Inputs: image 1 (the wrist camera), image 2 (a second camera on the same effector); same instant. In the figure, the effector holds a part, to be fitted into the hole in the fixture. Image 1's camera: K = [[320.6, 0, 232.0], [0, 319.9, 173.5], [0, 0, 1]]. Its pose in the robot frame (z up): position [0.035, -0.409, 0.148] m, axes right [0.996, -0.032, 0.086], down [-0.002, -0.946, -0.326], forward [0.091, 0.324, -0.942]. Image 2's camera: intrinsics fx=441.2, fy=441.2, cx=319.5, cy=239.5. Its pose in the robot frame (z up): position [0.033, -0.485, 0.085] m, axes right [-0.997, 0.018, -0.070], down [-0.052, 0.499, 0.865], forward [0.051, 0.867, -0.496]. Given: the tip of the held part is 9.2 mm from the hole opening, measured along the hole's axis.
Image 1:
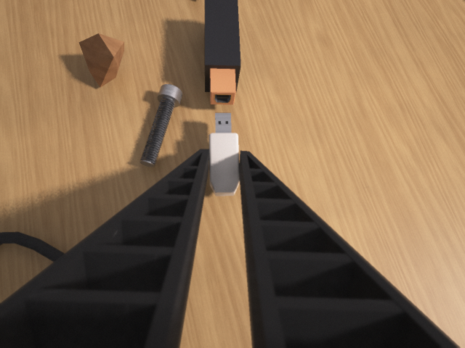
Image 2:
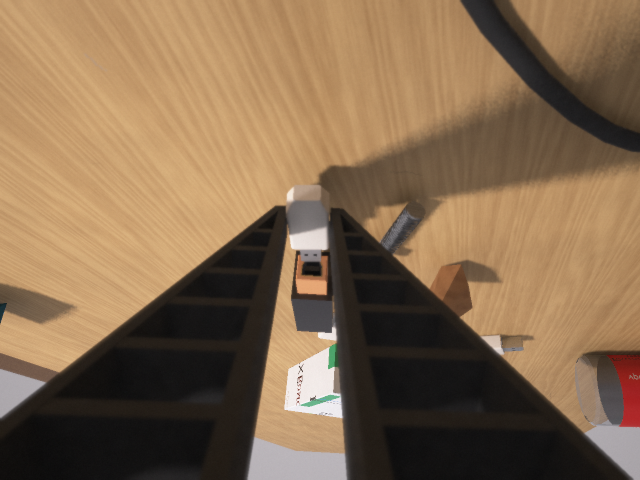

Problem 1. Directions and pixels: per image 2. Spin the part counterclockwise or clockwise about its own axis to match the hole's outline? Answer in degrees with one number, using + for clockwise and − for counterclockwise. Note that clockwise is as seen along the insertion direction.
2
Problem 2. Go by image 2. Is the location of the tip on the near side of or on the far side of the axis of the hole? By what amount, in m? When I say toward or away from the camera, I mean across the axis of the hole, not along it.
0.002 m to the far side
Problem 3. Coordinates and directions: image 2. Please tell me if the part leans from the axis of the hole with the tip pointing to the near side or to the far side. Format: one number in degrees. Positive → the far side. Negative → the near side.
0
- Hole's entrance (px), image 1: [222, 98]
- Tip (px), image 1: [222, 116]
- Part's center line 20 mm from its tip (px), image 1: [223, 151]
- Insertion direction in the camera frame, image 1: [-0.03, -0.95, 0.32]
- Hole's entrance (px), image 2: [312, 267]
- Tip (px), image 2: [311, 253]
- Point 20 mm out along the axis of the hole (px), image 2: [310, 244]
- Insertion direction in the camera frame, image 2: [0.02, 0.50, 0.87]
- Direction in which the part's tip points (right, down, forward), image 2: [0.02, 0.50, 0.87]
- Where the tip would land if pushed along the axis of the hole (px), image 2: [312, 263]
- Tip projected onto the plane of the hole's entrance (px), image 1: [222, 100]
